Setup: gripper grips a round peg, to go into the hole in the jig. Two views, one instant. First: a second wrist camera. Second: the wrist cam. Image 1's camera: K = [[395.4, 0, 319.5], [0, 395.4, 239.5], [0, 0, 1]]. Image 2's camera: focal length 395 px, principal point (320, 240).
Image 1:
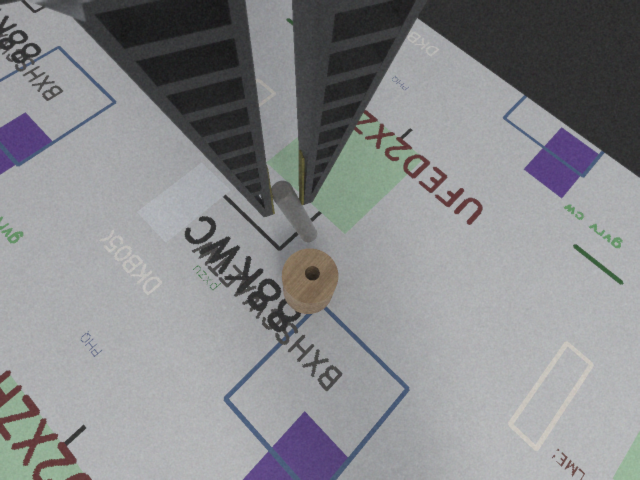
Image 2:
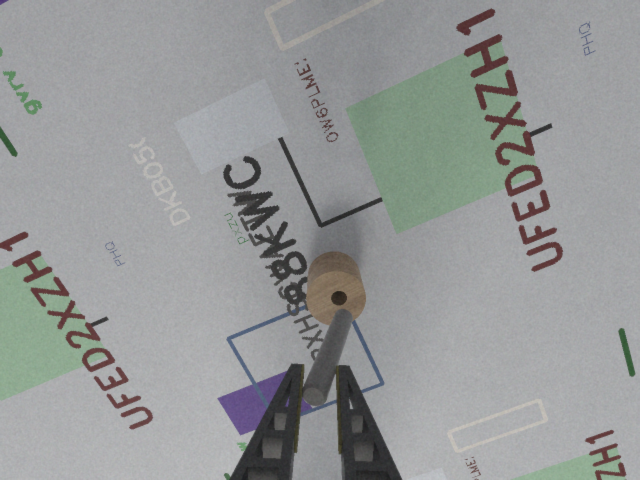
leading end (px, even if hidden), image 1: (309, 234)
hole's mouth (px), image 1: (312, 273)
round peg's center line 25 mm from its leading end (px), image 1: (300, 220)
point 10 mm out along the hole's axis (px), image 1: (313, 269)
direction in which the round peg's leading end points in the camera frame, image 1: [0.16, 0.28, 0.95]
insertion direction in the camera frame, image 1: [-0.06, 0.36, 0.93]
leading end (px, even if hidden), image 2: (343, 316)
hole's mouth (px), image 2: (339, 298)
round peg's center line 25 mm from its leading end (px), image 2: (334, 341)
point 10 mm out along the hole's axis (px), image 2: (339, 305)
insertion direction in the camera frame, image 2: [0.00, -0.29, 0.96]
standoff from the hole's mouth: 46 mm
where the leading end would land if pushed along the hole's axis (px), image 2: (339, 282)
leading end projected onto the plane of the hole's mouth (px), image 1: (306, 259)
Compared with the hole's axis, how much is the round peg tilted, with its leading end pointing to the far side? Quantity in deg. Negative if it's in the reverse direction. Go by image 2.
+2
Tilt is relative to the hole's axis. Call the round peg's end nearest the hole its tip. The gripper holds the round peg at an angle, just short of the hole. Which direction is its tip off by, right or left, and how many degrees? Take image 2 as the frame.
Right, 13 degrees
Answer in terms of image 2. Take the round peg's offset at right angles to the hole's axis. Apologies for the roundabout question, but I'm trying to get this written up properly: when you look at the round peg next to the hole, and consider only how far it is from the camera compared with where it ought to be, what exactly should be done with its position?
Move it farther from the camera
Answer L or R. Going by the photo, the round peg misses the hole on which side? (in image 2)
R
